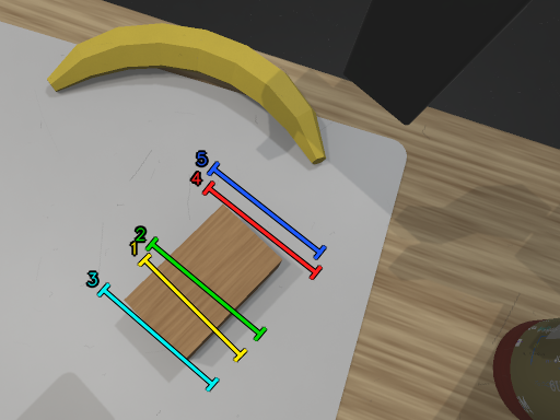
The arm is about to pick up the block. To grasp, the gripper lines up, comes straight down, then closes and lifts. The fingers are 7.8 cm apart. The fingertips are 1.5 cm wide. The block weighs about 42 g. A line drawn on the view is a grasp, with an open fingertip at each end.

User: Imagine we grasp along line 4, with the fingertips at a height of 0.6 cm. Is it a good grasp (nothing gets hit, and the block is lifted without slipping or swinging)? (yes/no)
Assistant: no
